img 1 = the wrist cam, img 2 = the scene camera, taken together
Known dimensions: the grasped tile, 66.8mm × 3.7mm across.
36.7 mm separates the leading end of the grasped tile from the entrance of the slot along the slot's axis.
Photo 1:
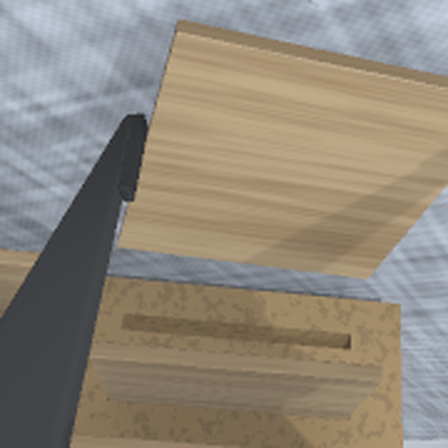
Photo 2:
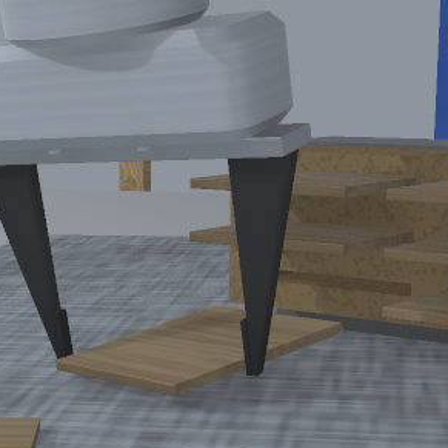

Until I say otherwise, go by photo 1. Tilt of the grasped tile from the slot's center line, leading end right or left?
left
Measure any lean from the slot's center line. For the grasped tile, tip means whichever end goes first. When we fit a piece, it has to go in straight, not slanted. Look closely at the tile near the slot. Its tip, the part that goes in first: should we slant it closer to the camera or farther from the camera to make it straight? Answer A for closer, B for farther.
B
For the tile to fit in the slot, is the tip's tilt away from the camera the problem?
No
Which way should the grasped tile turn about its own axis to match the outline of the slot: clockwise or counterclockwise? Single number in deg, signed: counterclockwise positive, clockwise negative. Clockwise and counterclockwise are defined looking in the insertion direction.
-3
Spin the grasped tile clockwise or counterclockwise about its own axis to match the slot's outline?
clockwise
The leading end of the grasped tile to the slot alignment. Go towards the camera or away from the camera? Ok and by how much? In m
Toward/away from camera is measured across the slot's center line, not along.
towards, 0.0090 m
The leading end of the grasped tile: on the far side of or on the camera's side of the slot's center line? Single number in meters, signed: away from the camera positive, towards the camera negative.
0.0090
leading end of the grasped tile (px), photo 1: (248, 257)
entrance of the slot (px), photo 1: (238, 331)
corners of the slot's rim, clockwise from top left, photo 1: (123, 313), (351, 333), (351, 349), (120, 329)
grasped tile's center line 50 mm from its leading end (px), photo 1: (310, 146)
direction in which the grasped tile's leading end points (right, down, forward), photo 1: [-0.32, 0.61, 0.72]
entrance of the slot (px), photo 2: (332, 281)
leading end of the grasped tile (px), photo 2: (276, 318)
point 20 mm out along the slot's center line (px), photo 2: (302, 288)
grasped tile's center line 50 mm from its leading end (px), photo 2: (171, 355)
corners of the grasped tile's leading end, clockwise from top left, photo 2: (215, 305), (342, 322), (343, 332), (217, 314)
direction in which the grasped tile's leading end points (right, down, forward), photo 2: [0.80, -0.30, 0.53]
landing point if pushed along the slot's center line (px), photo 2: (331, 304)
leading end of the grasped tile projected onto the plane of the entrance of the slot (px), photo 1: (241, 302)
